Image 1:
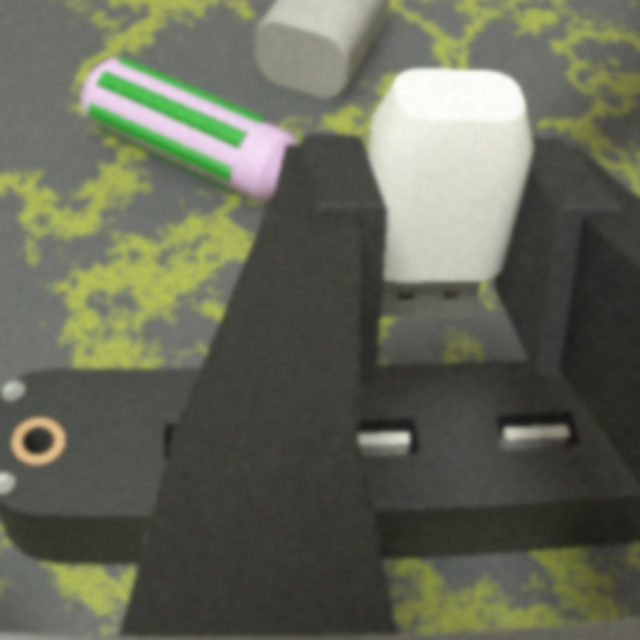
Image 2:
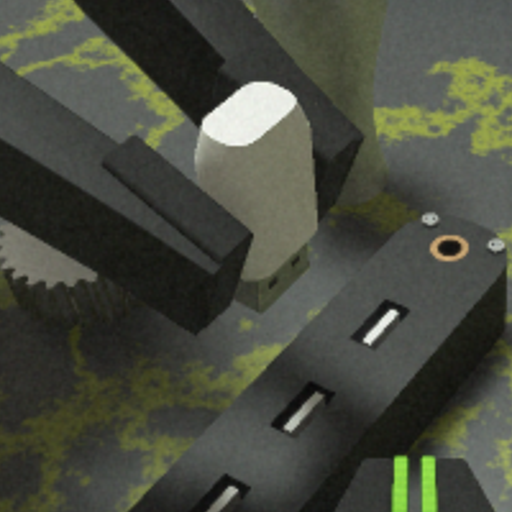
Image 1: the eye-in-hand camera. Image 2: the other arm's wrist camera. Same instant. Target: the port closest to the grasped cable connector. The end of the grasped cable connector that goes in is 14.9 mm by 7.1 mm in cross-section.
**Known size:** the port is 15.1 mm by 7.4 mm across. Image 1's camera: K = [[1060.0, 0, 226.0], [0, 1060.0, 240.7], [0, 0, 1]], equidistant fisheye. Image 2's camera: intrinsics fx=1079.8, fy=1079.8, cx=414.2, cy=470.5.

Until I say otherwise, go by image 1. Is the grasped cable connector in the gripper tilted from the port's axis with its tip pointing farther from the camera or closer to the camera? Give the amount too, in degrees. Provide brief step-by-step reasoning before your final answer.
If it were straight, the grasped cable connector would be seen about 38° from end-on
It's seen about 43° from end-on
Its top leans 43 - 38 = 5° farther from the camera, so its tip points closer to the camera
Answer: Closer, 5°

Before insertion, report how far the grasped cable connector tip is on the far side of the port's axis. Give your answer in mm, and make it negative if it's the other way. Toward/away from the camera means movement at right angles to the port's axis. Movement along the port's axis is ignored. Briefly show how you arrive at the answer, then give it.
Image 1: tip at (420, 300), port at (376, 436)
Image 2: tip at (271, 283), port at (303, 409)
Let g be the gap along the axis, d the offset away from image 1's camera, and s the offset to the right in image 1
s ≈ 1.9 mm
In image 1 it looks 21.1 mm out along the axis: 0.51 g + 0.86 d - 0.01 s = 21.1
In image 2 it looks 24.3 mm out along the axis: 0.65 g - 0.67 d - 0.34 s = 24.3
Solving: g = 39.5 mm, d = 1.1 mm
Answer: +1.1

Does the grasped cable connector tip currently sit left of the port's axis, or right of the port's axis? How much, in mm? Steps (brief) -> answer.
Tip at (420, 300), port at (376, 436)
Gap along the axis ≈ 39.4 mm
Pushed straight in, it lands at (388, 433)
Its miss has a component of 10.8 px right
Scale that way ≈ 5.6 px/mm
Offset = 10.8 / 5.6 = 1.9 mm
Answer: Right, 1.9 mm

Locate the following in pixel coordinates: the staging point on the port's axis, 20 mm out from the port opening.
(390, 375)

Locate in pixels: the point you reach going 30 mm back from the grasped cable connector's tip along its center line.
(450, 144)

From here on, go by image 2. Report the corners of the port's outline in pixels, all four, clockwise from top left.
(310, 380), (336, 393), (295, 439), (268, 425)

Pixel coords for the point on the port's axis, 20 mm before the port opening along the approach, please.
(290, 345)

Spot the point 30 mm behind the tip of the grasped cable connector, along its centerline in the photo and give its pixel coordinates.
(254, 154)

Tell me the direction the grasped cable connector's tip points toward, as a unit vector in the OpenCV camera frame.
[-0.02, 0.56, 0.83]

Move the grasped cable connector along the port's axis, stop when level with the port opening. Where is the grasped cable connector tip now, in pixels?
(299, 417)
